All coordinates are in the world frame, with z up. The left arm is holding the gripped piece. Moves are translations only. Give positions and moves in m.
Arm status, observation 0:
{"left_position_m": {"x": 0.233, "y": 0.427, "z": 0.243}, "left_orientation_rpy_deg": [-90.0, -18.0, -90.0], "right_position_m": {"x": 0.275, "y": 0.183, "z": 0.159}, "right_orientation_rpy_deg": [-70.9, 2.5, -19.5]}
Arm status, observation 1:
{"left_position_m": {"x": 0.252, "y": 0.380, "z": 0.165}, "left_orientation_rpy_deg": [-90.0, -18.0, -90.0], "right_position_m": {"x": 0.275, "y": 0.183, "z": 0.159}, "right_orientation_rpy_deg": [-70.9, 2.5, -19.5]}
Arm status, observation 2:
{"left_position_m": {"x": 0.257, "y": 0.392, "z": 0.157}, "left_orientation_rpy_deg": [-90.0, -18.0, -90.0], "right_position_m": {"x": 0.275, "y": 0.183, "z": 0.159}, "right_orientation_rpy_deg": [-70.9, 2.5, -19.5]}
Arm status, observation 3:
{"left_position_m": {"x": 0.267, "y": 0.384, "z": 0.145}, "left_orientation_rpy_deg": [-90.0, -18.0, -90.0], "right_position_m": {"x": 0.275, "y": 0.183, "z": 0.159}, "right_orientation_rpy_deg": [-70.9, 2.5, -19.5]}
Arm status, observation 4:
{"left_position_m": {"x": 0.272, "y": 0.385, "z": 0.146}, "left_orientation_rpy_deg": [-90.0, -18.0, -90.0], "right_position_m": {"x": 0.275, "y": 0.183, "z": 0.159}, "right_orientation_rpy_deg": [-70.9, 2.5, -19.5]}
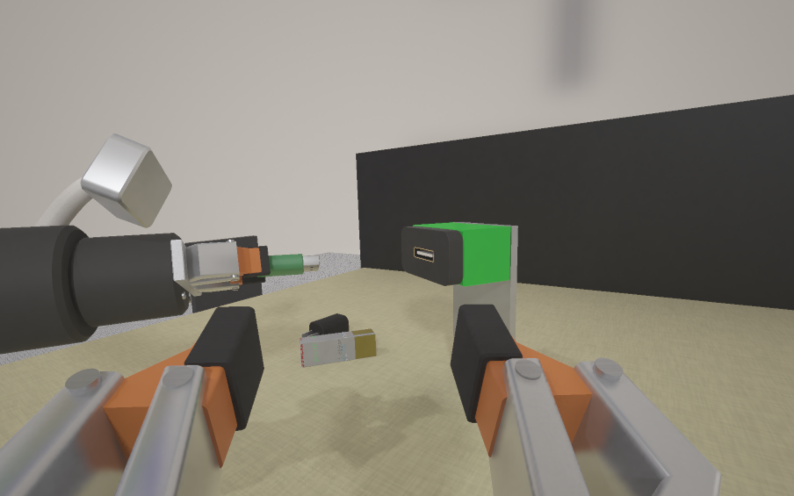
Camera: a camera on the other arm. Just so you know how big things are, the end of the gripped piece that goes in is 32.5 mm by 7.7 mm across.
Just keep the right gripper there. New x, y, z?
{"x": 0.275, "y": 0.183, "z": 0.159}
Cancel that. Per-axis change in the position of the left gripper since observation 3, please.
{"x": 0.005, "y": 0.001, "z": 0.001}
